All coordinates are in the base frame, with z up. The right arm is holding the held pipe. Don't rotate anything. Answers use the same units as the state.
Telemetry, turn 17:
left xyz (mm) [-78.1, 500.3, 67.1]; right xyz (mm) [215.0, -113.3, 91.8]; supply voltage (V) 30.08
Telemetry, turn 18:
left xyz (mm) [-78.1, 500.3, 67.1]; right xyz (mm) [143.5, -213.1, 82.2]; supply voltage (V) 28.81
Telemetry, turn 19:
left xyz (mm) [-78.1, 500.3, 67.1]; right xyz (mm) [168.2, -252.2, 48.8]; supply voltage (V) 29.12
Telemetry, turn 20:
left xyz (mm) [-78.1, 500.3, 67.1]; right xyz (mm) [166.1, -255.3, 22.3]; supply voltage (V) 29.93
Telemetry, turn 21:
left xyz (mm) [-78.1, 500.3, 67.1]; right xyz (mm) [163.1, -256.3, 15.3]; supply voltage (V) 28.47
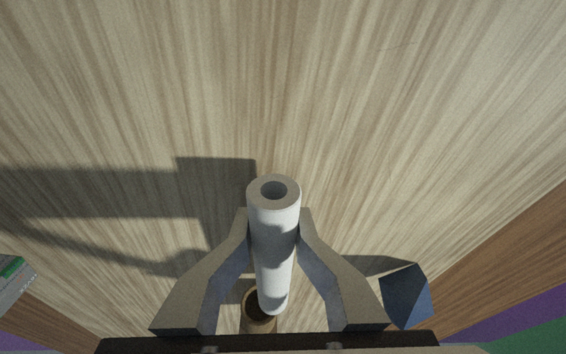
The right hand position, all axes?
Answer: [163.1, -256.3, 15.3]
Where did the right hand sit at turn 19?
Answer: [168.2, -252.2, 48.8]
